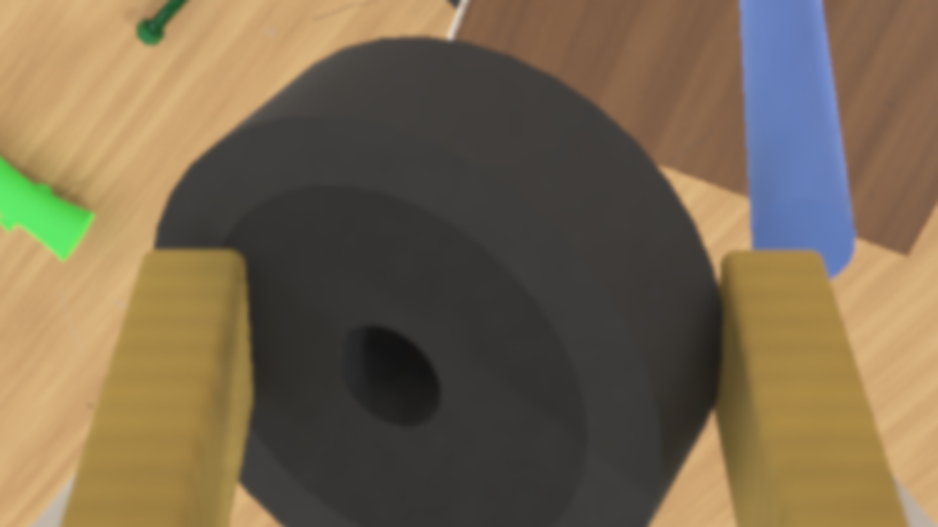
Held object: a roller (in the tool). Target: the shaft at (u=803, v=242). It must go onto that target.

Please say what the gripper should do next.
Swing the roller's back end 19.8° right, pivoting on its leading end. Move the roller 2.27 cm right. Then guide it straight on.
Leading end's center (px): [475, 273]
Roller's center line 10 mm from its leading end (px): [406, 355]
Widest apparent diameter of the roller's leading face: 539 px
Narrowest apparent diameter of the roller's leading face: 391 px
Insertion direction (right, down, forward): [0.12, -0.39, 0.91]
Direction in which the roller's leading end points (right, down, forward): [0.45, -0.36, 0.82]
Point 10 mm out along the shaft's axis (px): [811, 328]
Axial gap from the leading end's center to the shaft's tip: 0.62 cm
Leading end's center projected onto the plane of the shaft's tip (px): [486, 223]
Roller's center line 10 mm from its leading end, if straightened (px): [457, 364]
